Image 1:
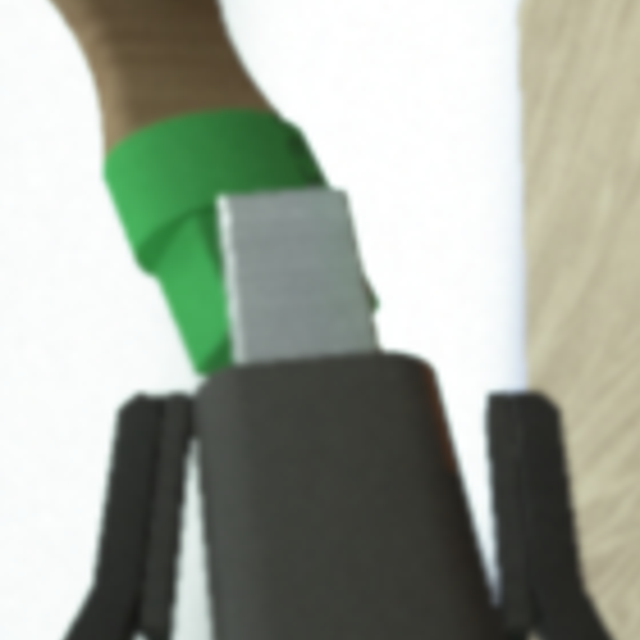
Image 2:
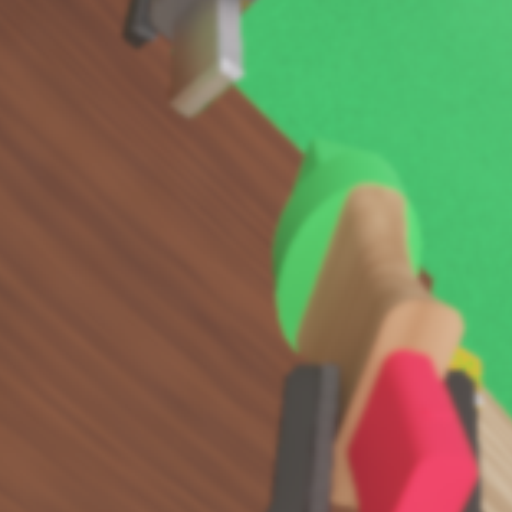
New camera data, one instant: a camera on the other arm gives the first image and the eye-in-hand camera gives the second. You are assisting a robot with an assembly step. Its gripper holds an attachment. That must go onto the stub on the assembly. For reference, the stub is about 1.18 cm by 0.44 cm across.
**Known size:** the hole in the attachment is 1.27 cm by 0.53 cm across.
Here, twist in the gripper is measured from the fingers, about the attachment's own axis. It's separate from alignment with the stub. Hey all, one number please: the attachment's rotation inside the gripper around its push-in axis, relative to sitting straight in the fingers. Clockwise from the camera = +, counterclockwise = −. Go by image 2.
18.1°

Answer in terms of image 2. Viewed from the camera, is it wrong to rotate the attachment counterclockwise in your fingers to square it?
No

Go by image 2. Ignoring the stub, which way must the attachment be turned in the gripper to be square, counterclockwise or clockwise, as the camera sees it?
It must be turned counterclockwise in the gripper.

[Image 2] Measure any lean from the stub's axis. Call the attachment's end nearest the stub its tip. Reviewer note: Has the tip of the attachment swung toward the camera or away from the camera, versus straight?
The tip has swung 21.6° away from the camera.

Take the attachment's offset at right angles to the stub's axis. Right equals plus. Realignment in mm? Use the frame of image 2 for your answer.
-16.4 mm

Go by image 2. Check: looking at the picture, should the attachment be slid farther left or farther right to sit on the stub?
Farther left

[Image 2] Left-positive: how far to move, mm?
16.4 mm

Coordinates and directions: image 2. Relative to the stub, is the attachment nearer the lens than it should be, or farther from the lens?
Farther

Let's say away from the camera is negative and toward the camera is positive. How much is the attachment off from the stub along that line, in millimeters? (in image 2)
-18.5 mm

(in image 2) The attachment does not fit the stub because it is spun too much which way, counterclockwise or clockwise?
counterclockwise
